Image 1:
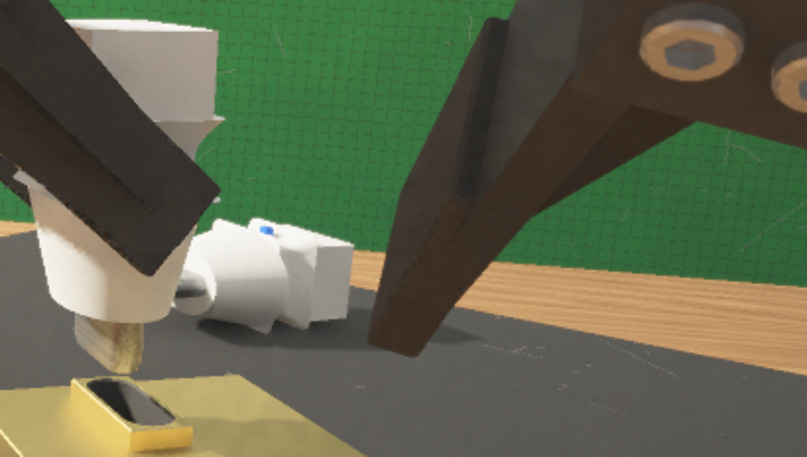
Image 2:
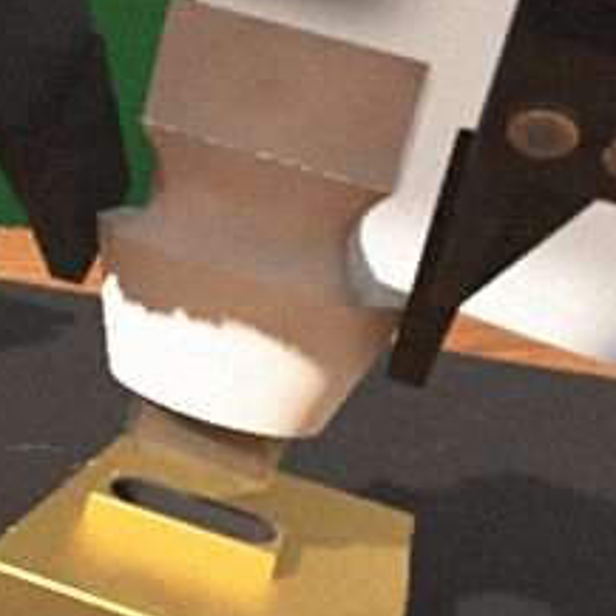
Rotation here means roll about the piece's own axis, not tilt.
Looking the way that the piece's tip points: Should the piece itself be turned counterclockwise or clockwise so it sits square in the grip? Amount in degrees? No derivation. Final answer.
0°
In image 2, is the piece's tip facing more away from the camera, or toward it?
away
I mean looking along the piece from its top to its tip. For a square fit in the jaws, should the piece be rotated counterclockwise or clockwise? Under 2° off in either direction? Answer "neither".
neither
